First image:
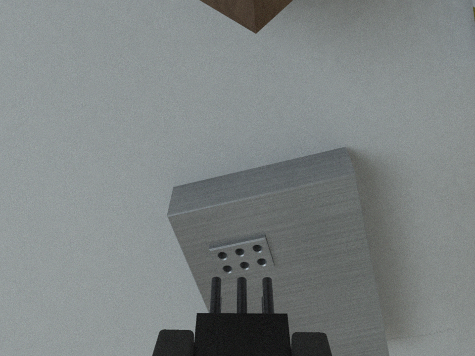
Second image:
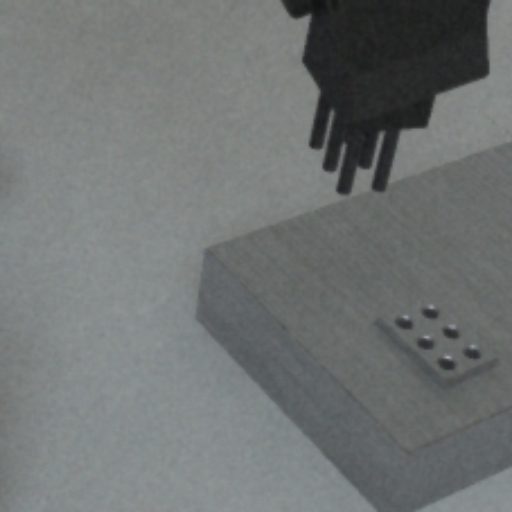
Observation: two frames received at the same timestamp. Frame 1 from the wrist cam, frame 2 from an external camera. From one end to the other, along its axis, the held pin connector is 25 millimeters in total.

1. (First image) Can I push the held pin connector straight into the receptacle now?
No. Twist the held pin connector 16° counterclockwise, as seen from its back end. Shift the held pin connector 21.3 mm away from the camera. Then slide it straight in.
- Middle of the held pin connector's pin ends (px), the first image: [241, 289]
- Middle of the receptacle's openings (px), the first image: [242, 259]
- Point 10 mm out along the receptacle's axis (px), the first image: [241, 284]
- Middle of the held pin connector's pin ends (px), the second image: [347, 166]
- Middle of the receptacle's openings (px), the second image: [438, 337]
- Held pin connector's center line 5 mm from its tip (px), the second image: [354, 134]
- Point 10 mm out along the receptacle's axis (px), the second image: [452, 286]
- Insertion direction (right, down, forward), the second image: [-0.12, 0.66, 0.74]
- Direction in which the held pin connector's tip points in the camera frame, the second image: [-0.15, 0.68, 0.72]
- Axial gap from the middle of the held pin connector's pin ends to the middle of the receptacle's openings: 34.5 mm
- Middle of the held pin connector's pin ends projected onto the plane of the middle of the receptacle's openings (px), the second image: [308, 357]
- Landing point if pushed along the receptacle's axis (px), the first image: [242, 196]
